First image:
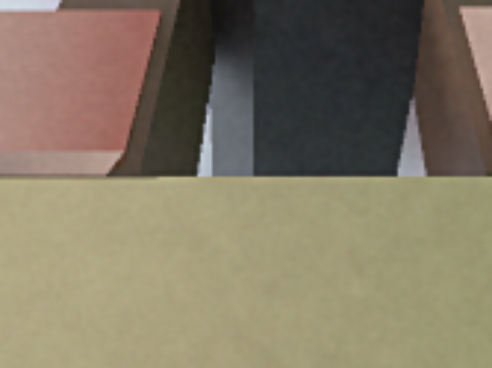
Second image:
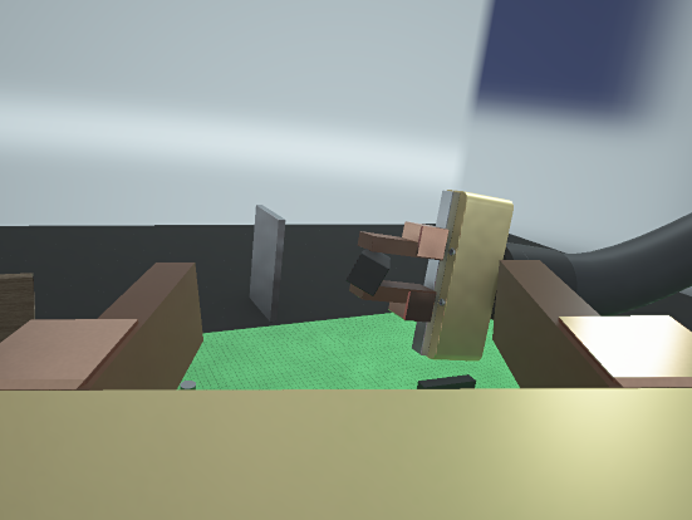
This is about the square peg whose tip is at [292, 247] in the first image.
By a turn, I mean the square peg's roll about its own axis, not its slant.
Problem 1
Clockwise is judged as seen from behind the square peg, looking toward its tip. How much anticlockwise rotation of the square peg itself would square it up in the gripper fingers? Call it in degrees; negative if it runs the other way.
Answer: -19

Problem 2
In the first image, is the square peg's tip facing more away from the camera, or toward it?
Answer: Away

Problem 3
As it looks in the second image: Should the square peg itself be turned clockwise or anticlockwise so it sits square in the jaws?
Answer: Anticlockwise

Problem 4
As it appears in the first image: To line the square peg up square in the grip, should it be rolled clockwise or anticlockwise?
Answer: Clockwise

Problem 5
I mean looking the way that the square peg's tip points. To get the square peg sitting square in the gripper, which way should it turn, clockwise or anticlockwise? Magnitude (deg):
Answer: 19° clockwise
